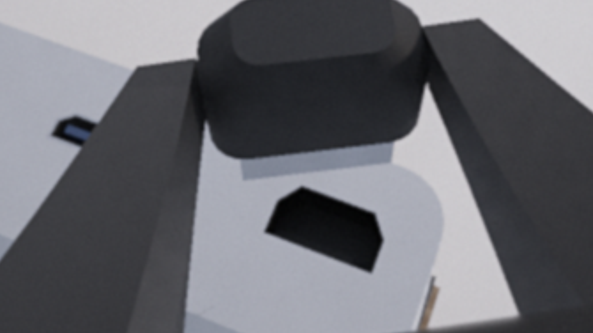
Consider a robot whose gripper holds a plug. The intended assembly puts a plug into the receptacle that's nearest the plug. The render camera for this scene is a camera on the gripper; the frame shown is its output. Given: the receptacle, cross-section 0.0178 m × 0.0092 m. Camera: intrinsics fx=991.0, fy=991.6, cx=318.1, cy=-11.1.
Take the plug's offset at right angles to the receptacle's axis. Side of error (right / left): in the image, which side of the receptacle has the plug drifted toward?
Left

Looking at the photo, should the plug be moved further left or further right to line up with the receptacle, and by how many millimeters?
Further right, 1.5 mm

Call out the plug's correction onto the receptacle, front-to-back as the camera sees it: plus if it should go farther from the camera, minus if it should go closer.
+2.7 mm

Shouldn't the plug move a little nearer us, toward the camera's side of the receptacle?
No

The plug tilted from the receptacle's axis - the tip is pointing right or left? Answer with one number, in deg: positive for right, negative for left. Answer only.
-1

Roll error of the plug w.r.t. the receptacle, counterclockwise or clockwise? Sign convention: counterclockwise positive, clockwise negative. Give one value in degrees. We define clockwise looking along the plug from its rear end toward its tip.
29

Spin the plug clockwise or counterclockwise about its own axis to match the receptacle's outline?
Clockwise

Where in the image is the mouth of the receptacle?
[327, 225]

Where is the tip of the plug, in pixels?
[312, 138]

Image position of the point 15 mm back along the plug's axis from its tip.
[312, 78]

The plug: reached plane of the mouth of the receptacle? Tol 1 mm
No

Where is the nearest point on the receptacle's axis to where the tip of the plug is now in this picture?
[324, 116]

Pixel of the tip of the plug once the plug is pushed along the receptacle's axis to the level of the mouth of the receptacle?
[319, 243]

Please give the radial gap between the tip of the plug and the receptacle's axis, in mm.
3.1
